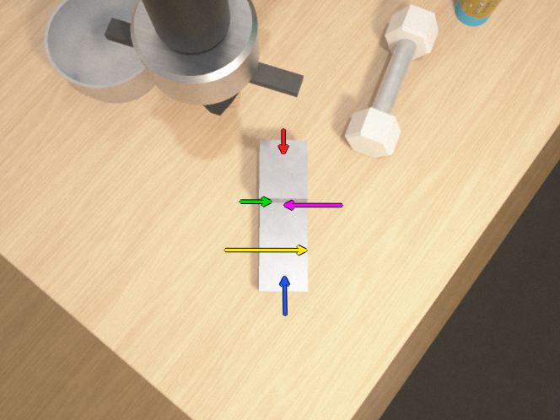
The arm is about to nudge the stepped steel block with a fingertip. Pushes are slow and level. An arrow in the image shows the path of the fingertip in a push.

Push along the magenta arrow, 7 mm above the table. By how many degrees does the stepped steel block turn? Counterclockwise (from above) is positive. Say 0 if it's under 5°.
0
